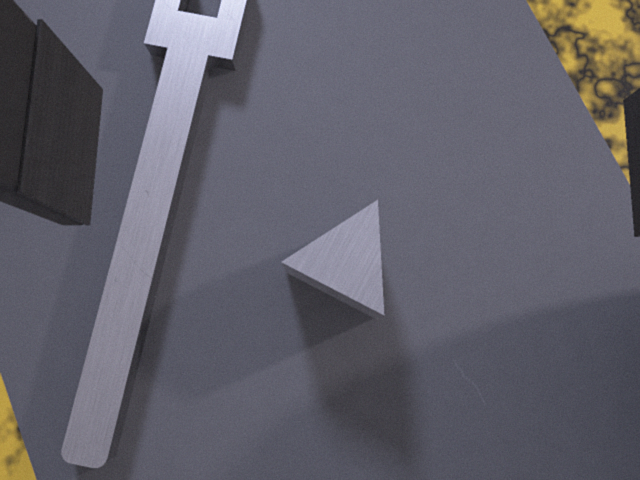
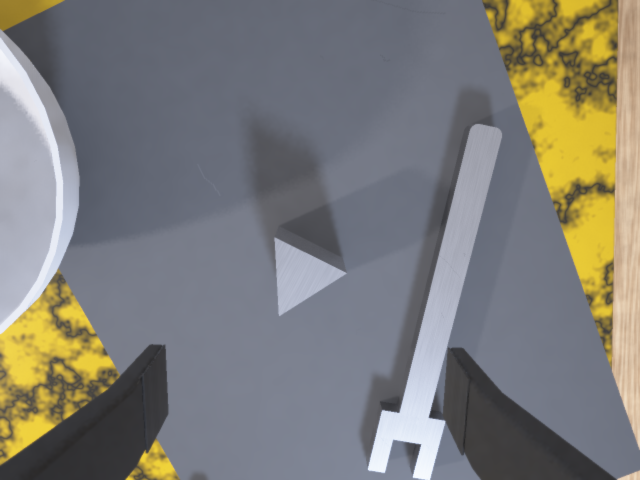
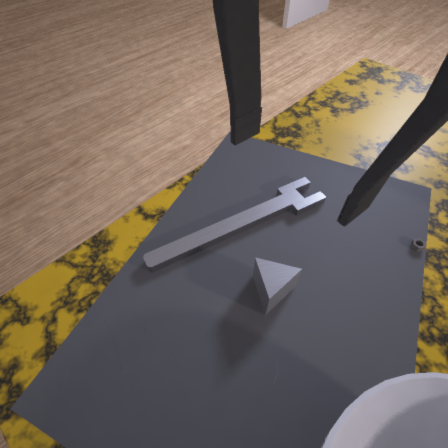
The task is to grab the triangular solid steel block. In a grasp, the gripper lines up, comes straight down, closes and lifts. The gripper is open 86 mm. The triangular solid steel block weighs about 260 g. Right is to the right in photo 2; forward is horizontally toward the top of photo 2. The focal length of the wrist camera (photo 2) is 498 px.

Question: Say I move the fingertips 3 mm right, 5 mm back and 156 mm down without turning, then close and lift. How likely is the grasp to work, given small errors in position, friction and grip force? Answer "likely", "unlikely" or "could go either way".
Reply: likely

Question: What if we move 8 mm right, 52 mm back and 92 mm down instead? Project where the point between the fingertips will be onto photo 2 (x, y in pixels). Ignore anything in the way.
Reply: (325, 388)

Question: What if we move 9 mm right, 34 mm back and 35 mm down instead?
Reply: (330, 417)

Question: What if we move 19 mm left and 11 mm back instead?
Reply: (246, 412)

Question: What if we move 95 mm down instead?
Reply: (308, 289)

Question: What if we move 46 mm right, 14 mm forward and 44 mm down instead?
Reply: (424, 293)

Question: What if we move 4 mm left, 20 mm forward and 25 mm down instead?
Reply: (295, 294)

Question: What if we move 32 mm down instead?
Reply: (307, 339)
